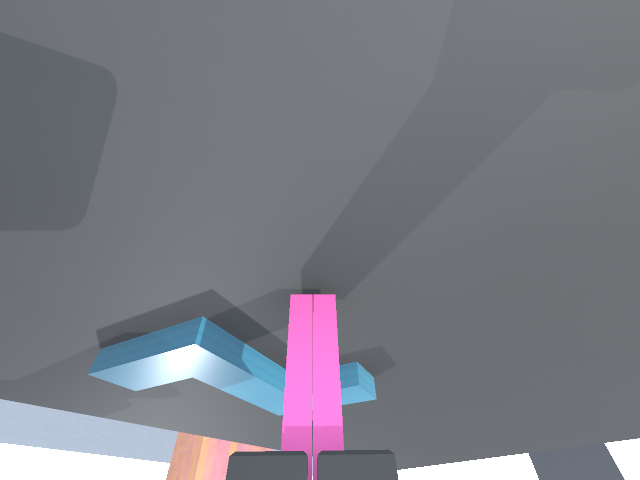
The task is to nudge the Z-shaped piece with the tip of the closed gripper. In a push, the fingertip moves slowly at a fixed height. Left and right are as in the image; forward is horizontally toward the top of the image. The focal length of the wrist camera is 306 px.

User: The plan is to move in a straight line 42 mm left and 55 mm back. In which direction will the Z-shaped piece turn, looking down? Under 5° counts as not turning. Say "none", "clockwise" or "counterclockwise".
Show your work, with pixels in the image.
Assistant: The push goes from [312, 307] to [230, 367].
In the image, it goes mostly left.
The center of mass is at [248, 376].
The push's line passes above the center of mass.
Pushing left, above the center of mass, turns it counterclockwise.
Answer: counterclockwise
